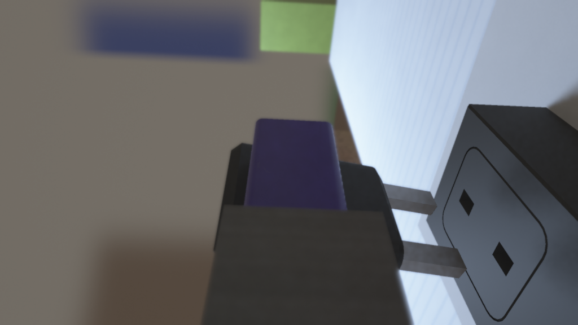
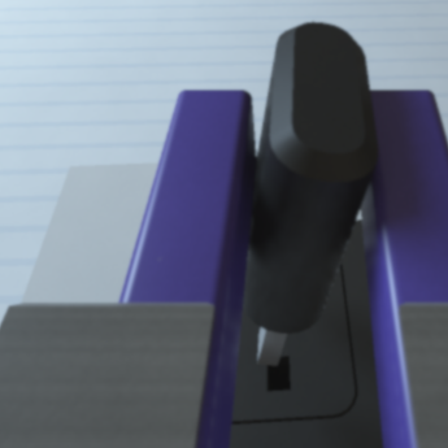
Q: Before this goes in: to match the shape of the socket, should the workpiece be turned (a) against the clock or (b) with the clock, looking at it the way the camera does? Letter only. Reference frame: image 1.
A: a
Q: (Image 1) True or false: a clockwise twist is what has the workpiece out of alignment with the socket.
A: True
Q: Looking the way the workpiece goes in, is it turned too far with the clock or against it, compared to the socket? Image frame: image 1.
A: With it
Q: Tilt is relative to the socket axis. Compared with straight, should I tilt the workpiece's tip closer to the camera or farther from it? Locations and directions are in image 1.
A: Closer to the camera.
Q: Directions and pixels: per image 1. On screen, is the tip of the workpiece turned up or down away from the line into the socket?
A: down
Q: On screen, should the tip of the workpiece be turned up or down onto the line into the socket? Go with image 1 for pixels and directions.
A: up
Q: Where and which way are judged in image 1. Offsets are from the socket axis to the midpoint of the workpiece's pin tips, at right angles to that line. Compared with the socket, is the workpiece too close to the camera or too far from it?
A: Too far
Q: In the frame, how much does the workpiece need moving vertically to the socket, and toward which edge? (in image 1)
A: 1 mm, toward the top edge
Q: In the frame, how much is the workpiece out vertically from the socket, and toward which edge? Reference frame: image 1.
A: 1 mm, toward the bottom edge
